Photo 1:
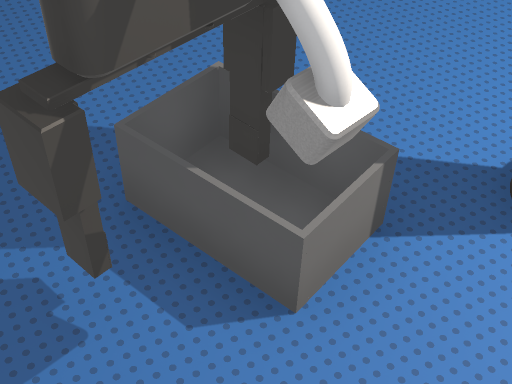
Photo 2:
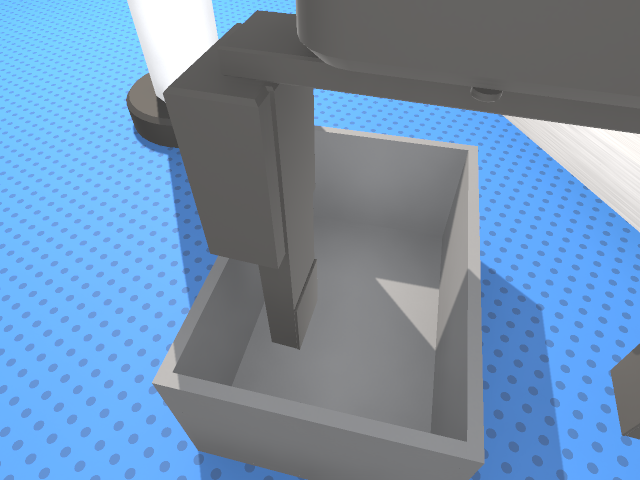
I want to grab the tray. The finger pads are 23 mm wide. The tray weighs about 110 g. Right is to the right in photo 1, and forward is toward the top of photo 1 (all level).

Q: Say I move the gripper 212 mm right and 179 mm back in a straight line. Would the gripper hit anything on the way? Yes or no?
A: Yes
